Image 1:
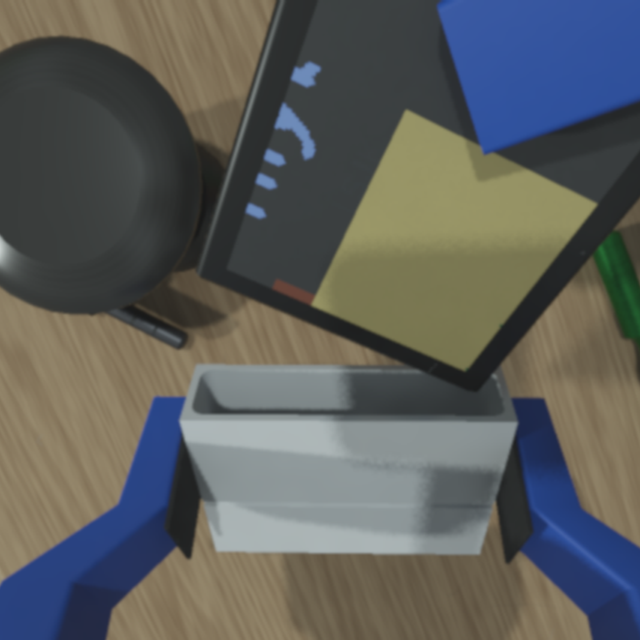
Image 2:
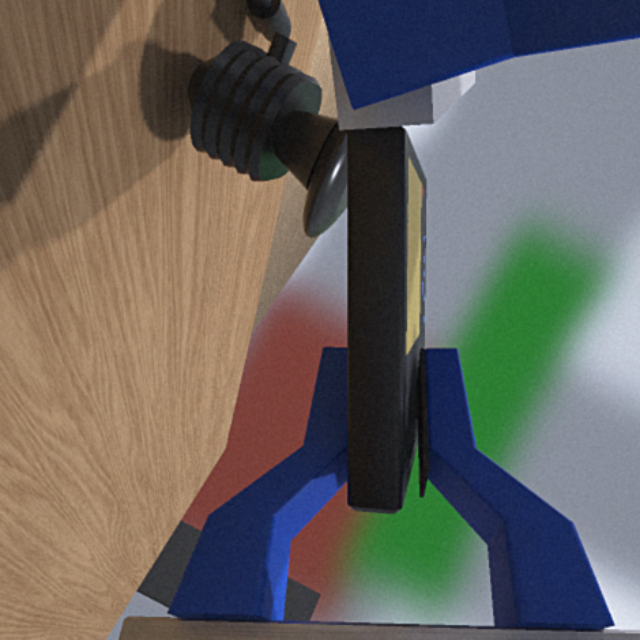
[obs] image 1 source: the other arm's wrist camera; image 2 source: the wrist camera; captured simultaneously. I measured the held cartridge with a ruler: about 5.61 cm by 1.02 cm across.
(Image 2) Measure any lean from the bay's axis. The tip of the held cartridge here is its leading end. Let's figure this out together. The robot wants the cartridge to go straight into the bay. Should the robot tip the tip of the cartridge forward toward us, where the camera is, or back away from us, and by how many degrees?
Forward toward us, 23.0 degrees.

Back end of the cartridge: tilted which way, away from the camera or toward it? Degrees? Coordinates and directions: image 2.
Toward the camera, 23.0°

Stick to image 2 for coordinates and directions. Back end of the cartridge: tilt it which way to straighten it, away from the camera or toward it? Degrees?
Away from the camera, 23.0°

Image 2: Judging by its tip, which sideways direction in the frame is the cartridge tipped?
Right

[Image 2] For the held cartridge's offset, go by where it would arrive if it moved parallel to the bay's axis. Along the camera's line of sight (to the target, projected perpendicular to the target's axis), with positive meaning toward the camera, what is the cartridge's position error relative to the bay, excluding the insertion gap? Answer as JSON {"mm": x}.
{"mm": -2}

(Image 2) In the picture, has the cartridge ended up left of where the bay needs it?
Yes
